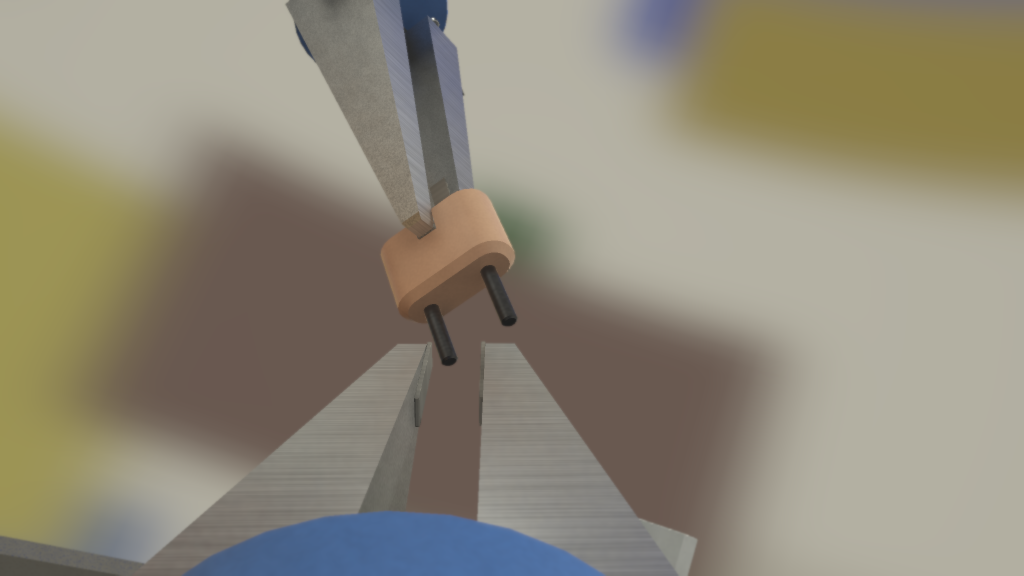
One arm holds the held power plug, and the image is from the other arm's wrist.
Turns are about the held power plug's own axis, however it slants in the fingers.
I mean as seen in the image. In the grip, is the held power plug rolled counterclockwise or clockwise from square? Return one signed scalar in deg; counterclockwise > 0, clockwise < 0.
-2
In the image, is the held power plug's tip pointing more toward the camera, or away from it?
Toward
